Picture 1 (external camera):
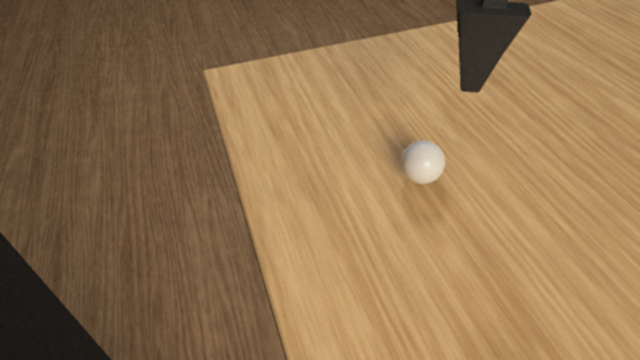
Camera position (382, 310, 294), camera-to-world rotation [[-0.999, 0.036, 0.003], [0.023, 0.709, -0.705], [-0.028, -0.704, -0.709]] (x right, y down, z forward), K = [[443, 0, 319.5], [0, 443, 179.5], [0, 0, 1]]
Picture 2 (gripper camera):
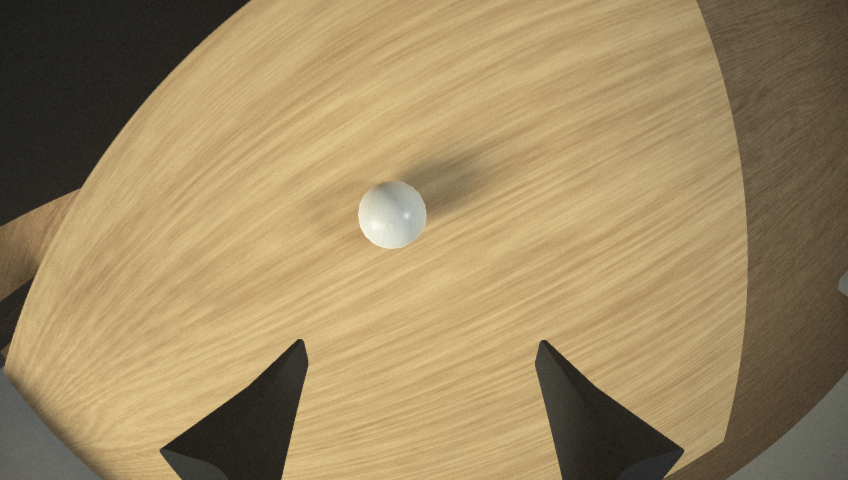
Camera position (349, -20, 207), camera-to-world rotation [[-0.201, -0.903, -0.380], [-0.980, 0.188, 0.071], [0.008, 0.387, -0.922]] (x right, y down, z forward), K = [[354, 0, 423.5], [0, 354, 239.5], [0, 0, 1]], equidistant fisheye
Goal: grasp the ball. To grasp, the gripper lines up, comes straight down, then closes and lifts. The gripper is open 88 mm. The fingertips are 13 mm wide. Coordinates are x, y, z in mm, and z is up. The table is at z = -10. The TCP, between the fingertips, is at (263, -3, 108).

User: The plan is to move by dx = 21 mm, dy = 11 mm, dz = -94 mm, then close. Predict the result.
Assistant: It's held firmly, and lifts cleanly.

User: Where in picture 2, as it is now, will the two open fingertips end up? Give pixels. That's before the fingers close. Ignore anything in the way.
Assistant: (323, 221) and (471, 221)

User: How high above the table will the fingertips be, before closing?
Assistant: 24 mm

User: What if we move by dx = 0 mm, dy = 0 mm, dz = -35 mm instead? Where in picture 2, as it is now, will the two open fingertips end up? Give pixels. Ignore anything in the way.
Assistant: (326, 302) and (517, 303)

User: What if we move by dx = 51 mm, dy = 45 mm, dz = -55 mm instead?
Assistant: (226, 206) and (398, 204)

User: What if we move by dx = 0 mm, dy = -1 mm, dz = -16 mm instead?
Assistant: (317, 326) and (528, 327)

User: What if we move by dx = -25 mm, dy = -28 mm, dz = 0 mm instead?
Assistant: (392, 388) and (597, 377)
